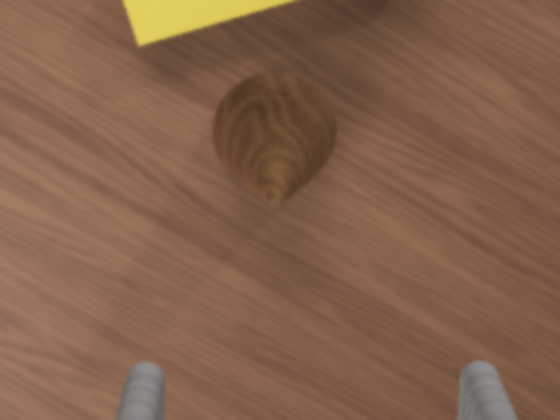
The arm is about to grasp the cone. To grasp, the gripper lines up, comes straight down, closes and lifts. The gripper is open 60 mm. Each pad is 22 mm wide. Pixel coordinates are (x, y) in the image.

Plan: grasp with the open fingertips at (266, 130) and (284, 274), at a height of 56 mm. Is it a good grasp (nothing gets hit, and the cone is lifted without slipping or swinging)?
Yes.
